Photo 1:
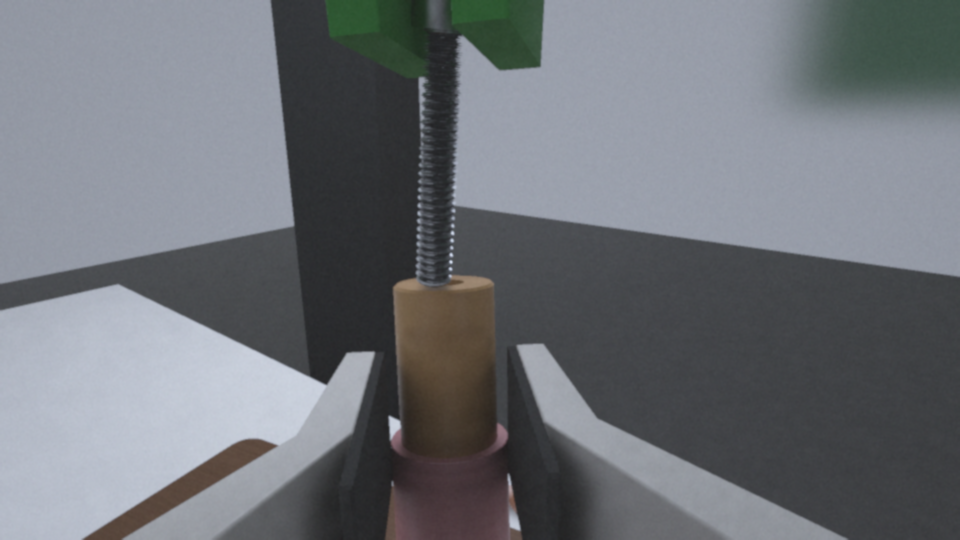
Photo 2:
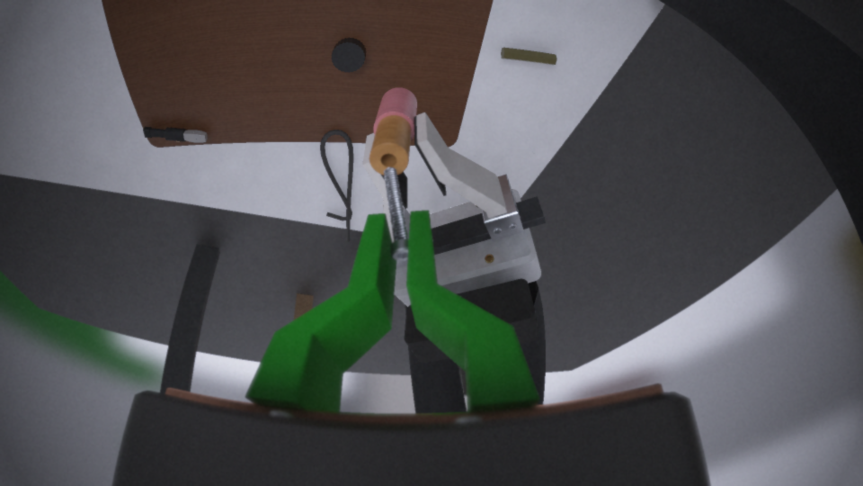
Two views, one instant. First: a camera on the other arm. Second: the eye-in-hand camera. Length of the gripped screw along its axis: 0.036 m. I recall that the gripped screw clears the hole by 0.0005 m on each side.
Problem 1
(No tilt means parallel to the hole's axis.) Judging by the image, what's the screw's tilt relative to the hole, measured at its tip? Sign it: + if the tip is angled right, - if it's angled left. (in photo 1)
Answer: -4°

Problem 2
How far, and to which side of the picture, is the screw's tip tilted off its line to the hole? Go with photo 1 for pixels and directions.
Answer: 4° to the left

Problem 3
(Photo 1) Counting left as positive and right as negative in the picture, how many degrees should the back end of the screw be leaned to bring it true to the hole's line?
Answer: 4°

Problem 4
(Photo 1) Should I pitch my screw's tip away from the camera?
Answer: No.

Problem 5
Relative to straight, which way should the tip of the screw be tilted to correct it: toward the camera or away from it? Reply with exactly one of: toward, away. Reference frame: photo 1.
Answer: toward

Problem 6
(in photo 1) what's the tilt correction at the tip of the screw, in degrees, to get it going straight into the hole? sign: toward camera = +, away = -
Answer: +16°

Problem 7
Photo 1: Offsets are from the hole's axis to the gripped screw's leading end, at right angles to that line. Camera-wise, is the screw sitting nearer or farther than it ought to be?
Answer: nearer

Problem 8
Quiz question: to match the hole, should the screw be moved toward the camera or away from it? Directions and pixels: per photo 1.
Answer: Away from it

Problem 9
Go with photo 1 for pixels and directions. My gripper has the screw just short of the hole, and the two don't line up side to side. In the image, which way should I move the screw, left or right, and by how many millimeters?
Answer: Right, 1 mm

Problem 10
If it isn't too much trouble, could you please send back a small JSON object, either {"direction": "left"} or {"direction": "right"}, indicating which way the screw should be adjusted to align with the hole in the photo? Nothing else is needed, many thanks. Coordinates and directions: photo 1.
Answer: {"direction": "right"}

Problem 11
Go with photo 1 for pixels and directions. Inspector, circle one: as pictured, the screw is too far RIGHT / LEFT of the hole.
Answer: Left
